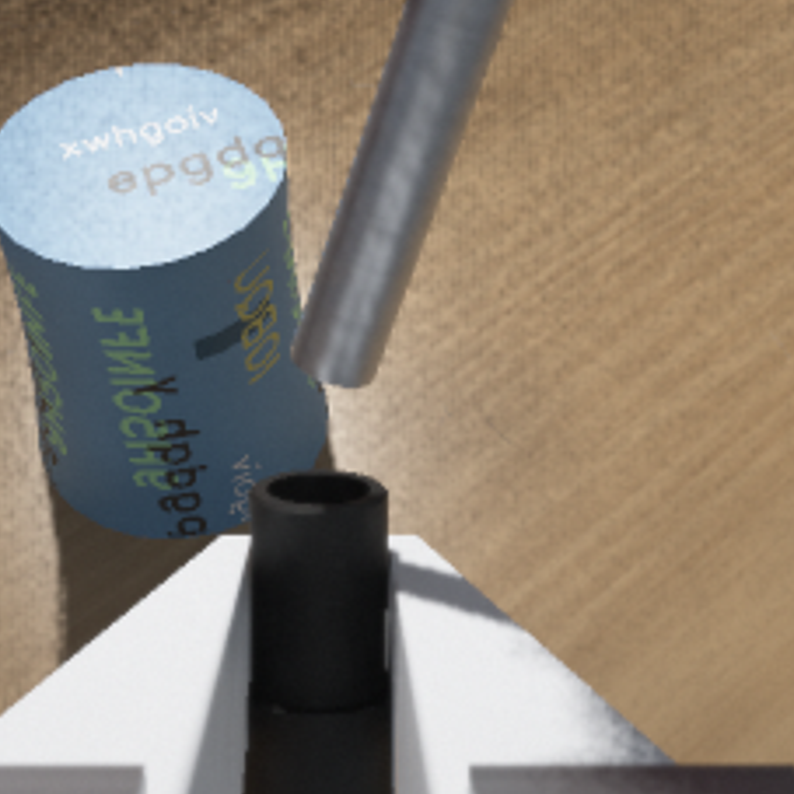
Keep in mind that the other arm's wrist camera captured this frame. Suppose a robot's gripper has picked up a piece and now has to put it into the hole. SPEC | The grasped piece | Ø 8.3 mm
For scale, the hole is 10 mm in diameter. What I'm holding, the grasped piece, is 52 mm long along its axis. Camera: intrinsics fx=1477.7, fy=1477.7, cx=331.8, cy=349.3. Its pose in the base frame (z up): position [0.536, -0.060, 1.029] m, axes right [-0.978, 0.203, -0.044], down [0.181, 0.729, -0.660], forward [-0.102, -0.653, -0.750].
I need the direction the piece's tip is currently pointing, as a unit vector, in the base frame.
[0.39, 0.24, -0.89]
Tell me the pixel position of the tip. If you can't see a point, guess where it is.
(332, 363)
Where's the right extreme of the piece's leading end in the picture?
(374, 374)
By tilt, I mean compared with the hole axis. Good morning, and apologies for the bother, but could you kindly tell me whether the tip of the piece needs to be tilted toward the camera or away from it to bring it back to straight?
Toward
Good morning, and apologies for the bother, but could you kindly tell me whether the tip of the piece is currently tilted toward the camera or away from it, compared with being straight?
Away
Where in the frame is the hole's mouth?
(318, 488)
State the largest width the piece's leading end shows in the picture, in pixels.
89
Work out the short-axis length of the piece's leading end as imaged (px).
42
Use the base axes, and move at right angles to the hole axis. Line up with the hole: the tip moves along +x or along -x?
+x
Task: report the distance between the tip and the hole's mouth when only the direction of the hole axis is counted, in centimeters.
1.2
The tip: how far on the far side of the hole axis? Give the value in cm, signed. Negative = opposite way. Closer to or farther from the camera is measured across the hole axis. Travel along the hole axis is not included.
-0.1
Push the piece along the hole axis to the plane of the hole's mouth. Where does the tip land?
(332, 490)
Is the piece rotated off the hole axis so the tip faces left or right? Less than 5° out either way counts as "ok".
Left
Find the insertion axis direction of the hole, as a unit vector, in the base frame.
[0.16, 0.57, -0.80]
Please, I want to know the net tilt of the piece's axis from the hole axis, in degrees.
23.8
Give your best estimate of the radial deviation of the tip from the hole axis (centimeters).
0.2
